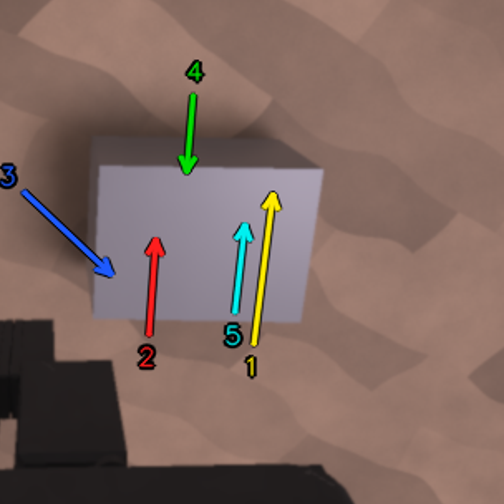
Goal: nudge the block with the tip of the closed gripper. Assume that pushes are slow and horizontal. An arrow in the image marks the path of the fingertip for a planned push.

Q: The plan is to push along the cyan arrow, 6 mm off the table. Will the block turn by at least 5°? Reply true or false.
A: true

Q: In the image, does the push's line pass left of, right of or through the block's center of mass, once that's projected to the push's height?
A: Right of it

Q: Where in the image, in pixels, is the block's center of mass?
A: (190, 224)

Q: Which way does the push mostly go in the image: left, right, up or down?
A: up

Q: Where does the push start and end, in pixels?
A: From (234, 311) to (244, 225)
